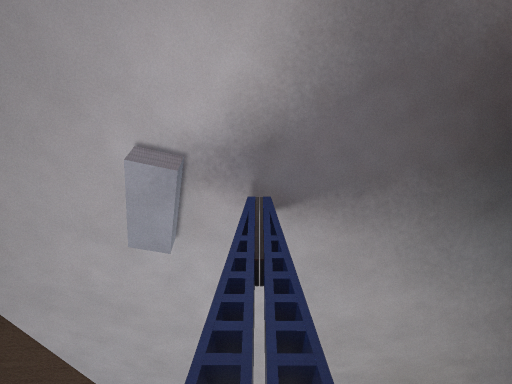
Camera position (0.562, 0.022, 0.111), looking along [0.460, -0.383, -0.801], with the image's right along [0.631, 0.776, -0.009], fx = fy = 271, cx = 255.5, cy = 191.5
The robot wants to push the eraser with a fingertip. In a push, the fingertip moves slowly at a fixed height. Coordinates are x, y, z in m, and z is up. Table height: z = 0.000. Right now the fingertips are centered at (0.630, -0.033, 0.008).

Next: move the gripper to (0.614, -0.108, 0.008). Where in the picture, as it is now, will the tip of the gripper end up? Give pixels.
(140, 254)

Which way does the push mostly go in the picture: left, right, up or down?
left

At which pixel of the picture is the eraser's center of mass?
(154, 205)

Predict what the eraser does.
It slides, and turns clockwise by about 30° (seen from above).
